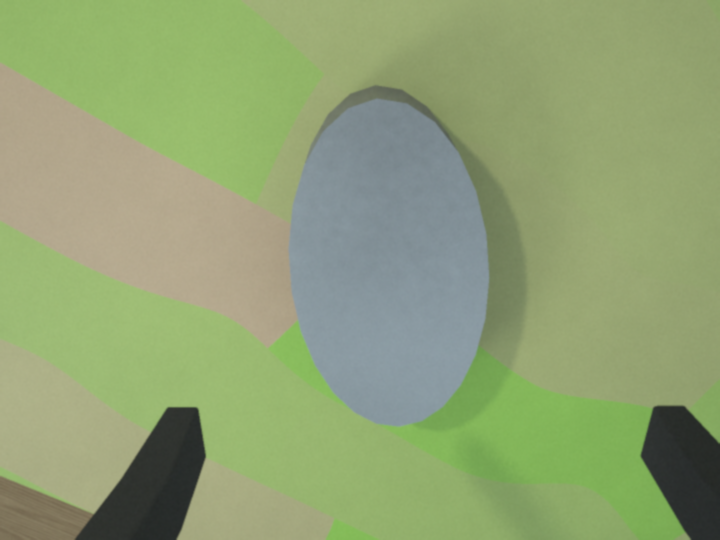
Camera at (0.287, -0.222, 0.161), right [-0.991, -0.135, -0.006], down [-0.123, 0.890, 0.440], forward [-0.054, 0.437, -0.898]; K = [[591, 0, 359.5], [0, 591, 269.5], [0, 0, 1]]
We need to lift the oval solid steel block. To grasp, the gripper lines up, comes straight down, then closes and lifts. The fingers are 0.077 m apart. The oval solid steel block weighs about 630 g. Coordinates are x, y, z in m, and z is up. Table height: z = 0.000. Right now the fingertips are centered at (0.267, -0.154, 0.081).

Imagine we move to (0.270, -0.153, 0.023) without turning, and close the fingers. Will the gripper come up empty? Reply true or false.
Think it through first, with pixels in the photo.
Open fingertips: (246, 284) and (540, 283)
Their height above the table: 0.023 m
Way in: clear.
Between the pads: nothing. They close 0.004 m short of it.
Answer: true
